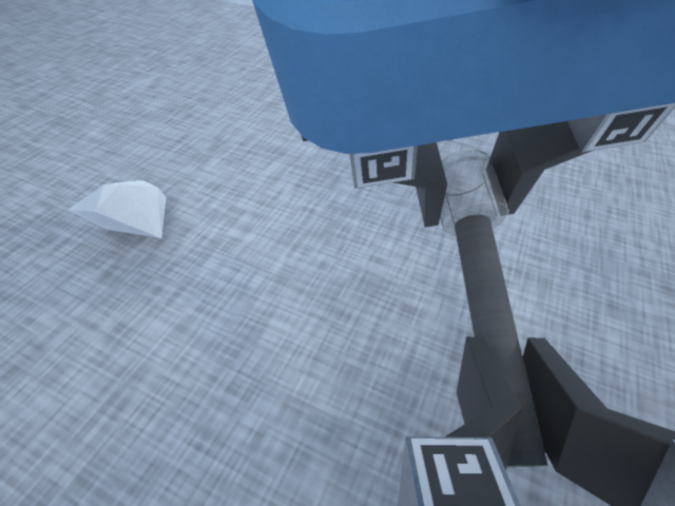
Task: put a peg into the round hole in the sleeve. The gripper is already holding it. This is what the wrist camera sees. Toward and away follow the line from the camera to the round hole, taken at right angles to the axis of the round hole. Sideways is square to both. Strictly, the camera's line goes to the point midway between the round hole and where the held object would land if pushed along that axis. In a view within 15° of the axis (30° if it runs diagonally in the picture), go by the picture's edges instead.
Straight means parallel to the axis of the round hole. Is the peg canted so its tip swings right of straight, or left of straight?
Right

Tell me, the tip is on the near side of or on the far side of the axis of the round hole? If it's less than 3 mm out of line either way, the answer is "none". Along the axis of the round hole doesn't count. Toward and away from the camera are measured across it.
none

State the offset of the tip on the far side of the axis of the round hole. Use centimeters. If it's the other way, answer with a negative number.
0.1

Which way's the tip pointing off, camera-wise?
Away from the camera.

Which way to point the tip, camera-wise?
Toward the camera.
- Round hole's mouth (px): (475, 220)
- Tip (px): (472, 224)
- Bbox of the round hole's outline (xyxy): [454, 209, 496, 231]
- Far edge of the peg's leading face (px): (475, 232)
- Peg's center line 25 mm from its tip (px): (485, 289)
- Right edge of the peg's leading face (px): (490, 220)
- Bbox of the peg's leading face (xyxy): [454, 214, 490, 233]
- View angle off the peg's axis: 59 deg
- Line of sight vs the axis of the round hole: 62 deg

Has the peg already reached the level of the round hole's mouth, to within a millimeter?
Yes
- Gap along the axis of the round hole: 0.1 cm
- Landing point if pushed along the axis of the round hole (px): (471, 222)
